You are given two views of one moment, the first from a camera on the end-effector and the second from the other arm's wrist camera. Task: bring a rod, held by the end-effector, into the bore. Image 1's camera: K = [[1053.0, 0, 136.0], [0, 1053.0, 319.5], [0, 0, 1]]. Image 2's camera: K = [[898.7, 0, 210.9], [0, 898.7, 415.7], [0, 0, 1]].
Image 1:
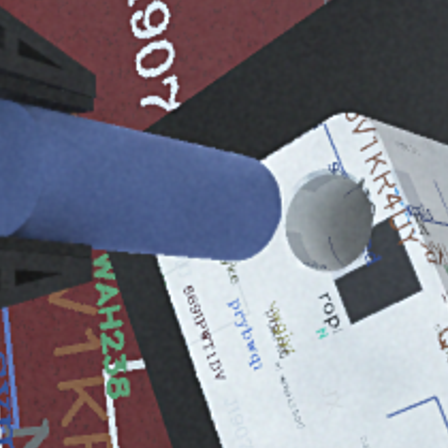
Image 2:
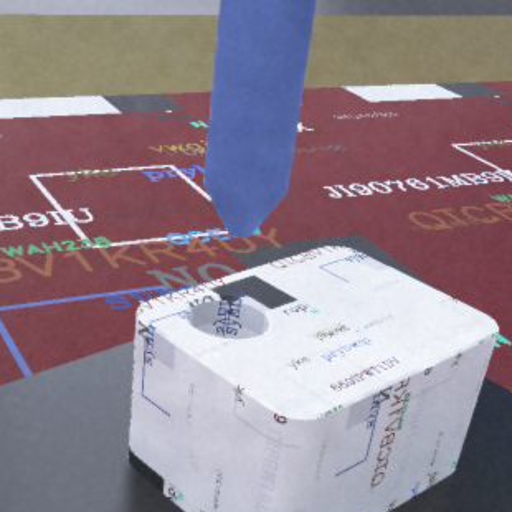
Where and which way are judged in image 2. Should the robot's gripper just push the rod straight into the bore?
Yes. It's lined up and straight, so push it straight in.
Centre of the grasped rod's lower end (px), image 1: (269, 214)
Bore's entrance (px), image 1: (325, 222)
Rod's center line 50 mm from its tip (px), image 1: (118, 189)
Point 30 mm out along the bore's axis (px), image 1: (255, 211)
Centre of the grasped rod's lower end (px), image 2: (239, 233)
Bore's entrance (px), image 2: (229, 316)
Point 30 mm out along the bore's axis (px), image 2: (241, 213)
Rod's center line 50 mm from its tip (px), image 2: (264, 28)
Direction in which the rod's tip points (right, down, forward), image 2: [-0.10, 0.82, 0.57]
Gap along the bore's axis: 24.4 mm
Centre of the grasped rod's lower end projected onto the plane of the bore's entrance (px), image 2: (229, 316)
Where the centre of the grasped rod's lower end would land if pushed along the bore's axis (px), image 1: (325, 223)
